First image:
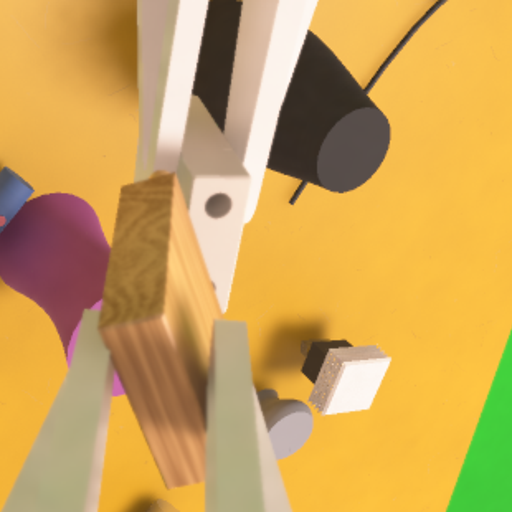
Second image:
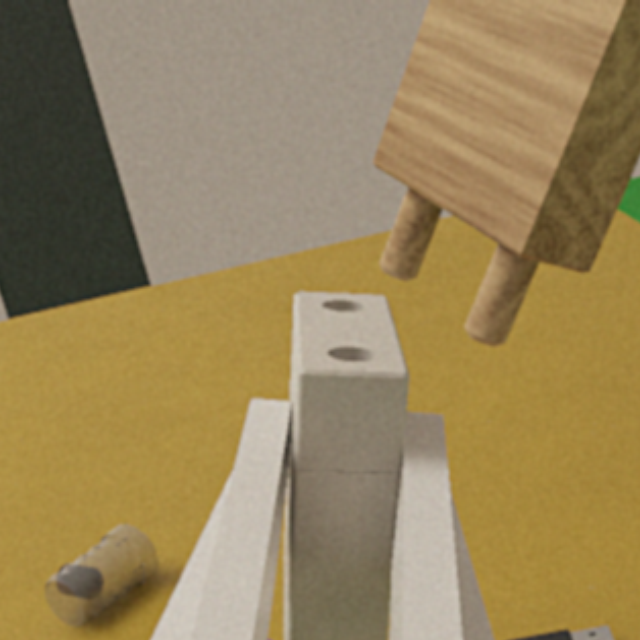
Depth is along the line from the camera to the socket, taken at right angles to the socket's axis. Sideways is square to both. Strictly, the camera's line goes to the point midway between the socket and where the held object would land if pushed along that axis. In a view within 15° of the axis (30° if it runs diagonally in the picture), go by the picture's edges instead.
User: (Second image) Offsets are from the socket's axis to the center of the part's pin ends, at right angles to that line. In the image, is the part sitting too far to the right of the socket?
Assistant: Yes

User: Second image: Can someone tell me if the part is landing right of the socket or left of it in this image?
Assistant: It's landing right of it.

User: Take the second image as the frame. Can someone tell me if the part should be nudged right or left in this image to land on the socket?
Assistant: It should be nudged left.

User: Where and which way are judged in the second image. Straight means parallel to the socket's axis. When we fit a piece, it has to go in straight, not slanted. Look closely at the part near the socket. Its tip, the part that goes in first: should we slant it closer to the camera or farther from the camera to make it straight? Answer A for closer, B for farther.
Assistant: B

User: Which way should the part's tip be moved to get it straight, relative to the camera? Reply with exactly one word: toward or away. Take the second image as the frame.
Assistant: away

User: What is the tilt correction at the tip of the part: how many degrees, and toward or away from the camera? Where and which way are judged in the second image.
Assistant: 3° away from the camera

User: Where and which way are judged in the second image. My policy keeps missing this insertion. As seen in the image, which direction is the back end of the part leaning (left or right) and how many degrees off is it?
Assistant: Right, 16 degrees

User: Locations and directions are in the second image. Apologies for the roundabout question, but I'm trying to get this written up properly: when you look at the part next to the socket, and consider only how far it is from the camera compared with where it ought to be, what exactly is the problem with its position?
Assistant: It's too close to the camera

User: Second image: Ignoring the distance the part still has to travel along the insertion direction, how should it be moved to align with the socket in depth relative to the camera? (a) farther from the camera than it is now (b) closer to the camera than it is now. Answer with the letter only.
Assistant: a
